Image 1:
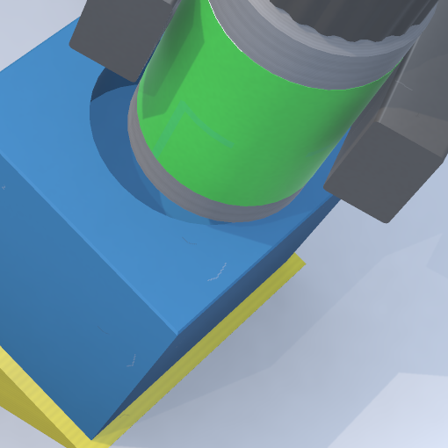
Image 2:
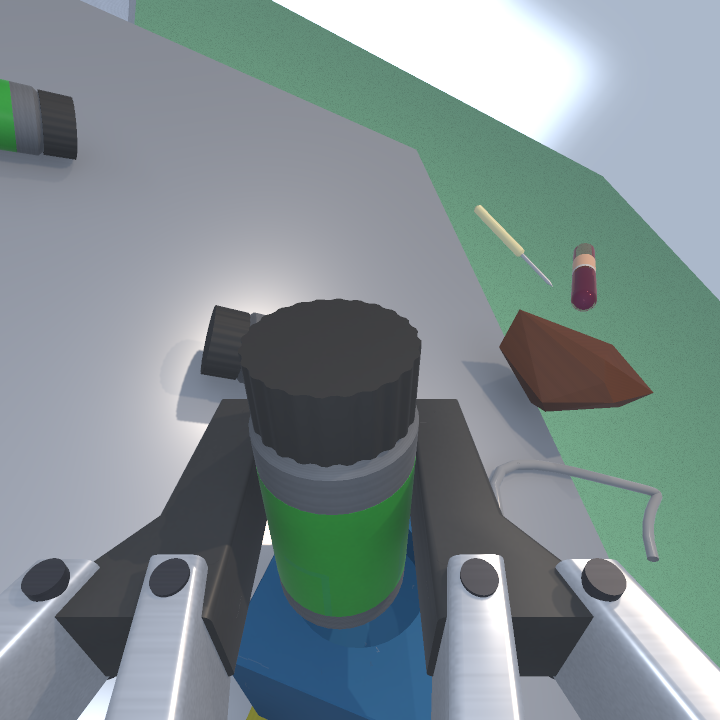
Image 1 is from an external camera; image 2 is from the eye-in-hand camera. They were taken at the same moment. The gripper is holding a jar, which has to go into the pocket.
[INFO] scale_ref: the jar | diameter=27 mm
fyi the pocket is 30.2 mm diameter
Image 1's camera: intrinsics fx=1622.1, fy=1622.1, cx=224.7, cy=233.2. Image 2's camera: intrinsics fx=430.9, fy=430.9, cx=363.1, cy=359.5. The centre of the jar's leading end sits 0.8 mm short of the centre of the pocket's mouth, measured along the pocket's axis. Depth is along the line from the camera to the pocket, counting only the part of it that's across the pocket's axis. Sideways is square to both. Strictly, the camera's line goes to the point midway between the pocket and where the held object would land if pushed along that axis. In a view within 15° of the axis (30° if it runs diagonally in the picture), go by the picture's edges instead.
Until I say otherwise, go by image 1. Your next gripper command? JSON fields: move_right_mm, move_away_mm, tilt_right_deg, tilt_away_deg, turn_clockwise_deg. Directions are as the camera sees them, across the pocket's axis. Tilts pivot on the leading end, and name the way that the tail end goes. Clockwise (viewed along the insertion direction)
{"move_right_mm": -3.8, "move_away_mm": 0.0, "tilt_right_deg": 2, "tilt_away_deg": 3, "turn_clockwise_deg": 0}
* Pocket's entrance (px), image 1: (192, 129)
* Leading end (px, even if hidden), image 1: (217, 142)
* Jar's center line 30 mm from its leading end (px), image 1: (289, 27)
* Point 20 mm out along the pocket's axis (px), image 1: (243, 52)
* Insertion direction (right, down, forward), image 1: [-0.35, 0.45, 0.82]
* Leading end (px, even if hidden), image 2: (342, 567)
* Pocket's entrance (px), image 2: (359, 570)
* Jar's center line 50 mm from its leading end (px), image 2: (333, 391)
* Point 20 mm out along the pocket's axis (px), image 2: (356, 519)
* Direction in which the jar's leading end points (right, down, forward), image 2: [0.00, 0.82, 0.57]
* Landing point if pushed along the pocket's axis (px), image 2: (342, 569)
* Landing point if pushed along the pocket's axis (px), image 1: (215, 145)
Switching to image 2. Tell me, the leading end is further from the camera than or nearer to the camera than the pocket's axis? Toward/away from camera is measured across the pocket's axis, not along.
Further
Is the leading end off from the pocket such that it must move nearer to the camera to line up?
Yes
